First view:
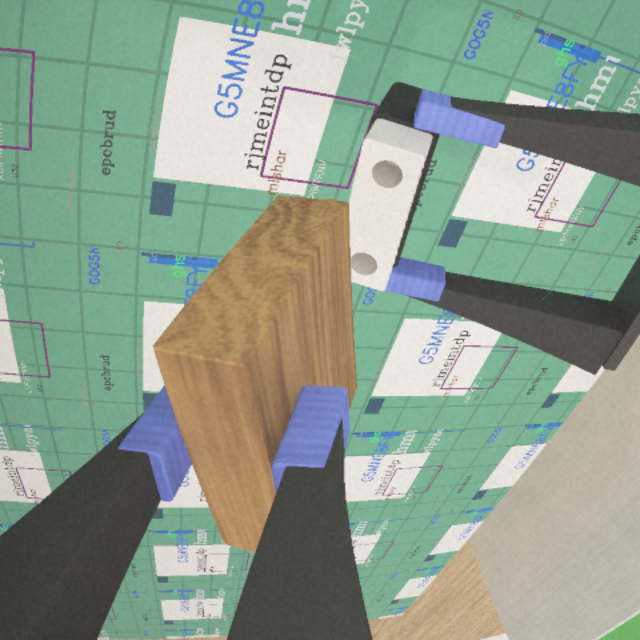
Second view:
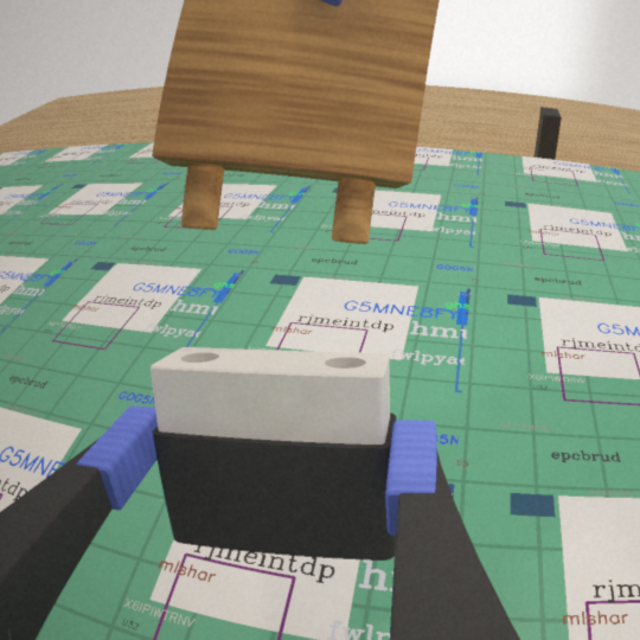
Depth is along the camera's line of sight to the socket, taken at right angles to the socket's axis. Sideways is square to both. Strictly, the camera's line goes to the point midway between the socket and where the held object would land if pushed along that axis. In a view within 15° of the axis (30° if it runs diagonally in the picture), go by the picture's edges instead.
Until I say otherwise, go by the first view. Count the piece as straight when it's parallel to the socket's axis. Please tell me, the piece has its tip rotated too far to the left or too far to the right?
Too far to the right.

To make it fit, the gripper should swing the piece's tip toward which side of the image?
Left

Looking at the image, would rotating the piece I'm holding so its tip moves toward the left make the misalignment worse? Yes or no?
No

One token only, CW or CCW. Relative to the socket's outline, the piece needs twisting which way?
CW

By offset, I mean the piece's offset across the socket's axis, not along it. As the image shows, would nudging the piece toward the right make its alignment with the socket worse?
No

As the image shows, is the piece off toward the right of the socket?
No

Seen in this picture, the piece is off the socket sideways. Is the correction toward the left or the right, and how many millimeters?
Toward the right, 4.5 mm

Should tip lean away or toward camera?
toward

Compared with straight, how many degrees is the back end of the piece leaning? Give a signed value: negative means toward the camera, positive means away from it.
-5°
